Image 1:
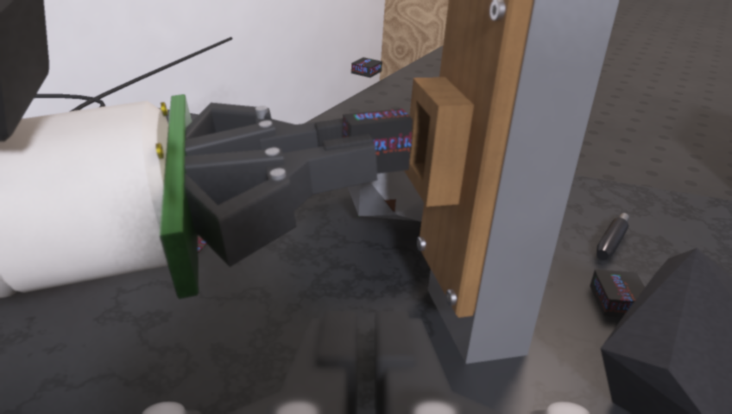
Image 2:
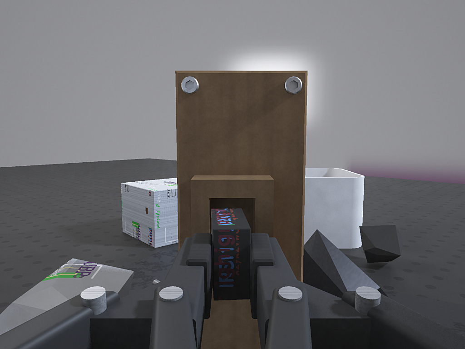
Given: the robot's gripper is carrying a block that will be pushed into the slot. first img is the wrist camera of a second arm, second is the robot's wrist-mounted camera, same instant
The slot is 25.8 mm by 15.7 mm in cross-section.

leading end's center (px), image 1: (406, 139)
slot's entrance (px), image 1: (419, 141)
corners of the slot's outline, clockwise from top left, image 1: (416, 100), (430, 116), (422, 182), (410, 163)
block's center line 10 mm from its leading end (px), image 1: (380, 142)
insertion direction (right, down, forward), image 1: [0.97, -0.07, 0.23]
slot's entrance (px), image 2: (232, 234)
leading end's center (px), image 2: (226, 238)
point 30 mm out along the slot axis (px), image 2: (232, 267)
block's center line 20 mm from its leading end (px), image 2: (231, 261)
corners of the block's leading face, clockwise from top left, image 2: (211, 208), (241, 208), (241, 266), (211, 267)
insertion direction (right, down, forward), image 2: [0.00, -0.11, 0.99]
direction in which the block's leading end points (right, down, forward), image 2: [-0.08, -0.14, 0.99]
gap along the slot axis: 4.7 mm
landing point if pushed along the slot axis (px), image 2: (226, 234)
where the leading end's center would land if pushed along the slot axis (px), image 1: (418, 138)

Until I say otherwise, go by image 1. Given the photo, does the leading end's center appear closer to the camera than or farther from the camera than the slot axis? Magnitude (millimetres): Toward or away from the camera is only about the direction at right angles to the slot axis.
farther, 1.7 mm

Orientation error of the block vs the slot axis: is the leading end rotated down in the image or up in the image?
up

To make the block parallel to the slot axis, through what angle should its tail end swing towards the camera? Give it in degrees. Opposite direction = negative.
-3.3

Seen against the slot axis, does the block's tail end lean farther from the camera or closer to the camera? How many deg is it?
closer, 3.3°

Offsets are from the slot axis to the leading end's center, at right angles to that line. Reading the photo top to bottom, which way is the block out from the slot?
Toward the top

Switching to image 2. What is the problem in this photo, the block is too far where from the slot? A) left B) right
A
